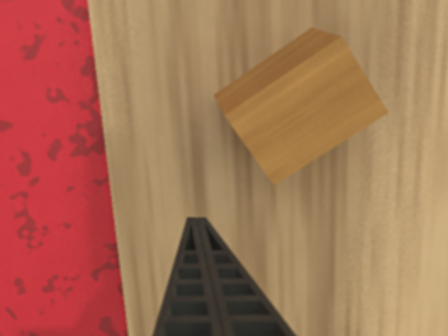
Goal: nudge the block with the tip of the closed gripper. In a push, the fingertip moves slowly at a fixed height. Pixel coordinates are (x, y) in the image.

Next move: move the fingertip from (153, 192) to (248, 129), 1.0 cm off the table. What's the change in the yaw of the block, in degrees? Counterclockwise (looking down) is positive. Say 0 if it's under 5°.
0
